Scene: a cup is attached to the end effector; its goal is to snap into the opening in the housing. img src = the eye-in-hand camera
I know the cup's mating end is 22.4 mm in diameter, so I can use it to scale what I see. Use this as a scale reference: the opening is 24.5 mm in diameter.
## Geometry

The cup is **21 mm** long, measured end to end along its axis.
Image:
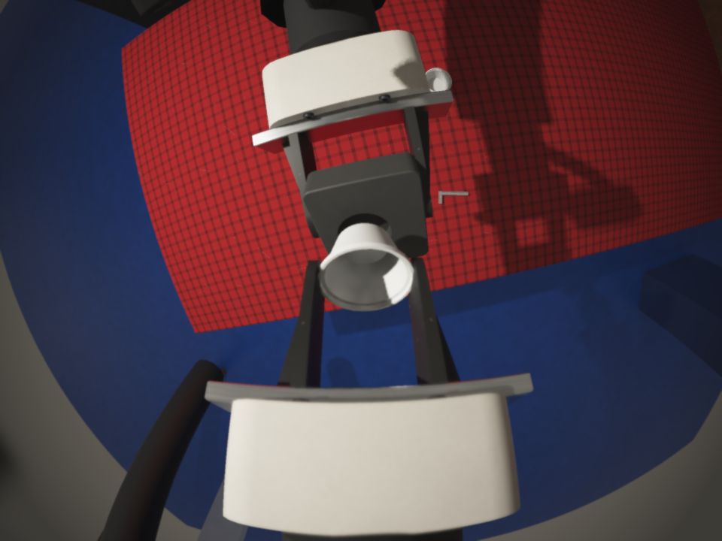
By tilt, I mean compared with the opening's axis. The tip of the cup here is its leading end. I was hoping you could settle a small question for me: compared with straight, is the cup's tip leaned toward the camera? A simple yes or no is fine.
No
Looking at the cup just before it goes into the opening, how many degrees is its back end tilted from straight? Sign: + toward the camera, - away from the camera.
+4°
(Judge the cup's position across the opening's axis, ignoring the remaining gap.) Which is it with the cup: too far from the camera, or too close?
Too close to the camera, 5.5 mm.
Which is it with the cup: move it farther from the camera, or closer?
Move it farther from the camera, 5.5 mm.
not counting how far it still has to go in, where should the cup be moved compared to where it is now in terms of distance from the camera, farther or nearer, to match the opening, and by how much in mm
farther, 5.5 mm
